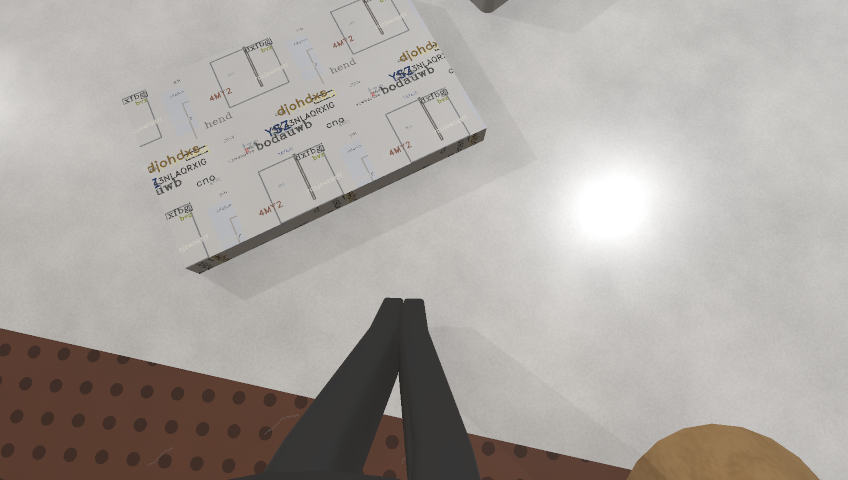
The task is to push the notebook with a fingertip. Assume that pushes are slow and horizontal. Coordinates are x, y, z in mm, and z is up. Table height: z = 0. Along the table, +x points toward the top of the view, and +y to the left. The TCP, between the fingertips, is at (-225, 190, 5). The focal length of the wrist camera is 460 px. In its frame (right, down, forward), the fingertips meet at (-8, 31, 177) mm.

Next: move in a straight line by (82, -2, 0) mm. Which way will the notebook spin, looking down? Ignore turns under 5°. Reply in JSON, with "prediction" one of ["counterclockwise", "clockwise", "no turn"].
{"prediction": "counterclockwise"}

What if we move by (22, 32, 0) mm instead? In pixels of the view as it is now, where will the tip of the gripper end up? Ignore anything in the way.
(323, 266)
